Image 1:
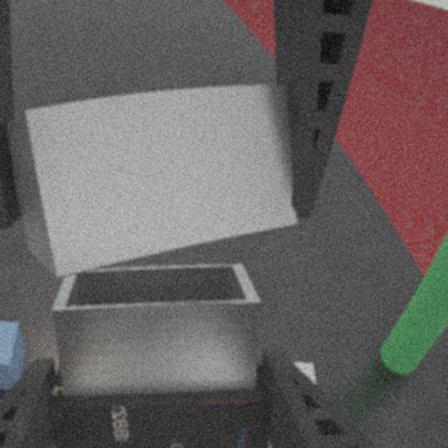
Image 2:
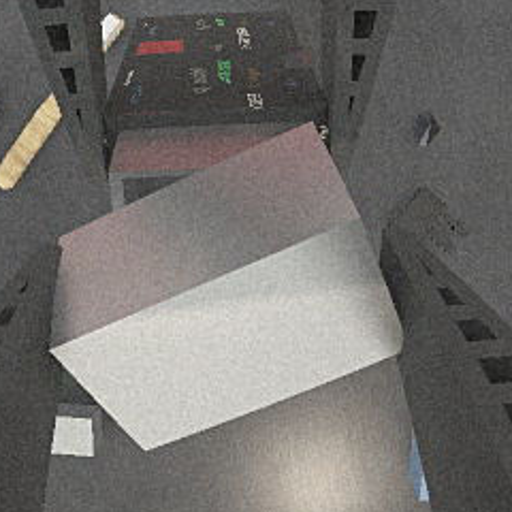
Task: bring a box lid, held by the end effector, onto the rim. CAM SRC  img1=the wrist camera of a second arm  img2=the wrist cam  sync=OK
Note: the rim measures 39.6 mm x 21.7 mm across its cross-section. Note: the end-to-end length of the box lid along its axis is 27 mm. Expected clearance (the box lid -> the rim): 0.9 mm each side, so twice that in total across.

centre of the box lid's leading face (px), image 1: [157, 236]
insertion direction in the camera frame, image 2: [-0.02, -0.58, 0.81]
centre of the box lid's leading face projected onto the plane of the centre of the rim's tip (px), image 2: [215, 207]
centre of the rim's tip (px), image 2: [219, 219]
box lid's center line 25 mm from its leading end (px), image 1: [138, 108]
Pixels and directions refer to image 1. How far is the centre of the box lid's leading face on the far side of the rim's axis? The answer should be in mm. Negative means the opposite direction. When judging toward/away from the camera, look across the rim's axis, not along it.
-2.6
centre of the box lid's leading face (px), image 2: [216, 239]
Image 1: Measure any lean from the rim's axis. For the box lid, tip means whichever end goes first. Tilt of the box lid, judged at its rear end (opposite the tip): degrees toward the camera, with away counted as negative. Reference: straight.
-5°
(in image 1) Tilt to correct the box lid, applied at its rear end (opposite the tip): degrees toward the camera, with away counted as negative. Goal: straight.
5°
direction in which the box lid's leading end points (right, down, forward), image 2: [-0.12, -0.64, 0.76]
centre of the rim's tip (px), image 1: [155, 284]
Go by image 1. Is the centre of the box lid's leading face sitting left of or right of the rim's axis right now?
right
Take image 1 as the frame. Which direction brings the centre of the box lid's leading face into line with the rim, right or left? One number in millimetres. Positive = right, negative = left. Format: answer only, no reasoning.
-0.7
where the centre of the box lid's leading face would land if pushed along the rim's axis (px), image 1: [158, 288]
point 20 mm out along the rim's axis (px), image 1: [151, 188]
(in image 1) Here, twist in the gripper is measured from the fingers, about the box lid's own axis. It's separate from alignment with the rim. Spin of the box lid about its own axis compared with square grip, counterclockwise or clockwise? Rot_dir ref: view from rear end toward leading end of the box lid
counterclockwise
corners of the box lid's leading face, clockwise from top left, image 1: [29, 252], [223, 209], [296, 225], [57, 279]
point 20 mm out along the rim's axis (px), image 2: [222, 281]
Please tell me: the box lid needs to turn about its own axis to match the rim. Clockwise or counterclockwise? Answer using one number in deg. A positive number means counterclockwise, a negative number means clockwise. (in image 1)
-22
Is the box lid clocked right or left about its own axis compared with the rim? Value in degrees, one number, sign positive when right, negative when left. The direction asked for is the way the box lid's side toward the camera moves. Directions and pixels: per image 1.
22
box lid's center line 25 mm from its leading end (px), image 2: [236, 342]
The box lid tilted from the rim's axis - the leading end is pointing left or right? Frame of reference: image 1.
right
